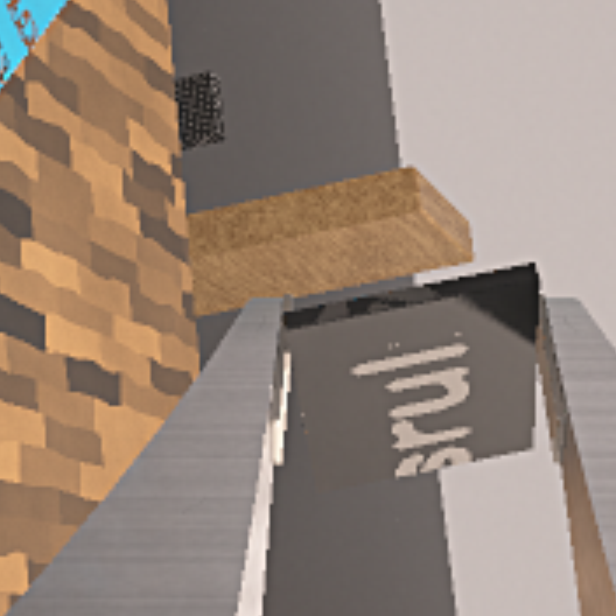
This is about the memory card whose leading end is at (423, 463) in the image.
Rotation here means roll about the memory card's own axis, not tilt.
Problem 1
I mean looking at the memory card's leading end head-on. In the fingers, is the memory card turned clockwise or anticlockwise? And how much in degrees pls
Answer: Clockwise, 11.4°

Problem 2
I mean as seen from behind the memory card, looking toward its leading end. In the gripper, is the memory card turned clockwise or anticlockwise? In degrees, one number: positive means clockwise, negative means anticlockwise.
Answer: -11.4
